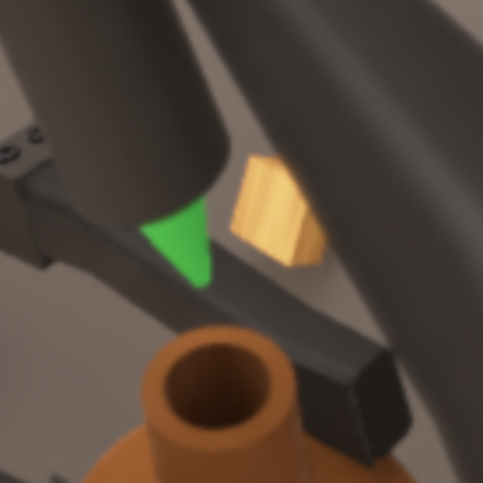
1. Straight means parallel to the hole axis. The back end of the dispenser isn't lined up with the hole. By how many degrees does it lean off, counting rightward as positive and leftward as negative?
-13°
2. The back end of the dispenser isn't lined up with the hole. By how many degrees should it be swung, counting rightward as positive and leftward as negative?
+13°
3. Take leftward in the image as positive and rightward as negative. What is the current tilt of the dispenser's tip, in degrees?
-13°
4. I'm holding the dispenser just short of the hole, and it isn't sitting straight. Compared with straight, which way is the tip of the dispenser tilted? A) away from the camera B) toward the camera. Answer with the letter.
B
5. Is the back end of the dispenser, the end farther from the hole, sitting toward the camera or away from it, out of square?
Away from it
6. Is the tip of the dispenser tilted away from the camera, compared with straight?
No
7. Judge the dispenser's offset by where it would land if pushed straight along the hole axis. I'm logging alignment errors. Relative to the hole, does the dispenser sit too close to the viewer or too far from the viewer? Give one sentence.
It sits too far from the viewer.
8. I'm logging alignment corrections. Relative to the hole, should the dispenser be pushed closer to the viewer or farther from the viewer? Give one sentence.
It should be pushed closer to the viewer.
